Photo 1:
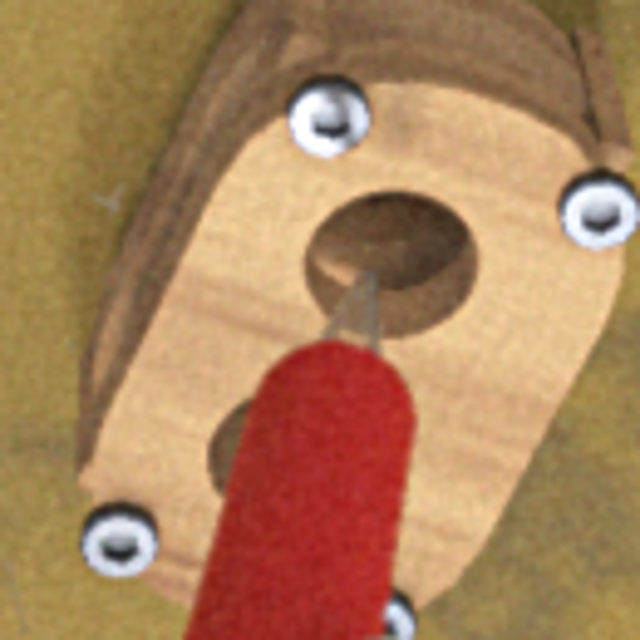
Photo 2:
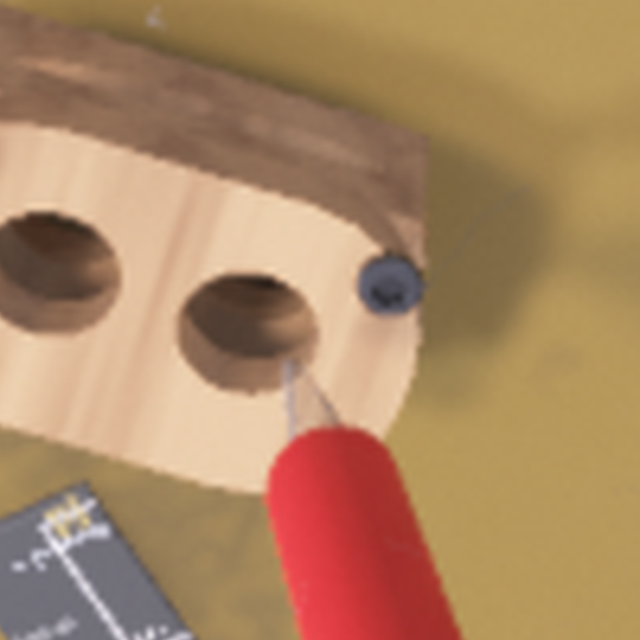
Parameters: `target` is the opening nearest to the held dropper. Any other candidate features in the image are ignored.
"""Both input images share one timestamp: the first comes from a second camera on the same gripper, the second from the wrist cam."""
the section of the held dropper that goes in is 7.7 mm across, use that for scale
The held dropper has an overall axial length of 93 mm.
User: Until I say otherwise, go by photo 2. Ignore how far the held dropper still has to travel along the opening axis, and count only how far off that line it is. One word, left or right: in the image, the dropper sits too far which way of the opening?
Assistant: right
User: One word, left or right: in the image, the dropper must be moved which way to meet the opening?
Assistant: left
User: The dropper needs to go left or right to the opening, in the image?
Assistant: Left
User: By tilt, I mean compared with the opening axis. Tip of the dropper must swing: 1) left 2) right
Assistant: 2
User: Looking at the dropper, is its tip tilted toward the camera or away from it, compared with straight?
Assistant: away
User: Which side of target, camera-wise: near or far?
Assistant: Near.
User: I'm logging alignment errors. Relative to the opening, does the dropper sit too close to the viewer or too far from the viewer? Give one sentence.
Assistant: It sits too close to the viewer.
